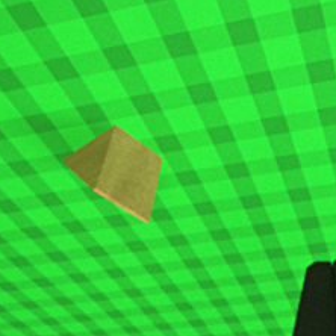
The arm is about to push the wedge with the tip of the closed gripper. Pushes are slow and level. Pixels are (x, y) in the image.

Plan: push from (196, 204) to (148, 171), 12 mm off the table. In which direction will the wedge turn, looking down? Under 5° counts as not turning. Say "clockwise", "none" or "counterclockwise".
counterclockwise
